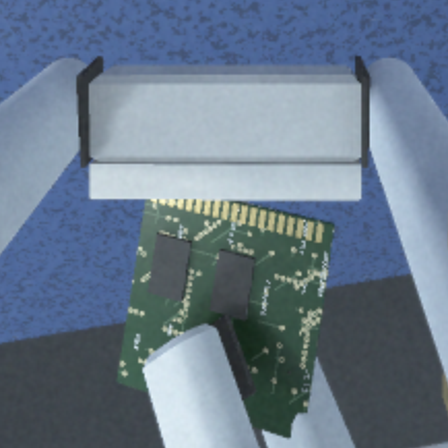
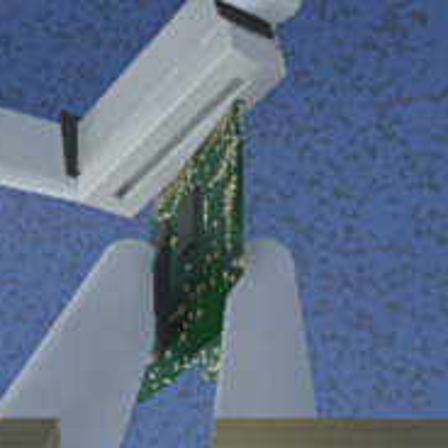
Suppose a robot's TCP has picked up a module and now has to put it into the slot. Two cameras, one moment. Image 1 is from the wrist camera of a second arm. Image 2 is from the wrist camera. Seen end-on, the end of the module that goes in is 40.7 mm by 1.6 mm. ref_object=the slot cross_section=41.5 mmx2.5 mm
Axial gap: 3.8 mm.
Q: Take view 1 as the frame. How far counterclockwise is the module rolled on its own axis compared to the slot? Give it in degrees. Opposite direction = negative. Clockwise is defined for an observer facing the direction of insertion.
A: 13

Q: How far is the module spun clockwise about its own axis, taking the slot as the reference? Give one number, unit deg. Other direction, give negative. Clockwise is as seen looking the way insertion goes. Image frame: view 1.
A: -13

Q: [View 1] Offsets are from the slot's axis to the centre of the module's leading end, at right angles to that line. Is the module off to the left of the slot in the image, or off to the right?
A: It's off to the right.

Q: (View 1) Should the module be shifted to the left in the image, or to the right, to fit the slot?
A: It should be shifted to the left.

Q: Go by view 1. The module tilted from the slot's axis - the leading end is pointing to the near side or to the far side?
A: far side

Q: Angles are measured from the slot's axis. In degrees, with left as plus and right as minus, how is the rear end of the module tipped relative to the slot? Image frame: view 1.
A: +9°

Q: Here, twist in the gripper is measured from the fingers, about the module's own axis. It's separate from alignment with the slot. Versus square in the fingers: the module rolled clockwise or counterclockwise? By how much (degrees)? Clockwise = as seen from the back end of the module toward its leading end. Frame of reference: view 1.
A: clockwise, 28 degrees

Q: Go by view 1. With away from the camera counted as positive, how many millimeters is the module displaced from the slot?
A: 2 mm
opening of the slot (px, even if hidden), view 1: (228, 187)
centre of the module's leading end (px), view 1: (238, 201)
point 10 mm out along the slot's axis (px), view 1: (228, 236)
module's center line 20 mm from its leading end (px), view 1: (224, 298)
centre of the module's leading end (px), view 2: (193, 156)
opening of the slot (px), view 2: (175, 143)
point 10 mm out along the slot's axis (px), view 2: (180, 183)
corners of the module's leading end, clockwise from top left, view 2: (235, 97), (243, 100), (159, 204), (152, 203)
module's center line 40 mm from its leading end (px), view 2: (183, 354)
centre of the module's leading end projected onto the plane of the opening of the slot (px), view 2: (191, 142)
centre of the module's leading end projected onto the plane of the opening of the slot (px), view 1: (238, 183)
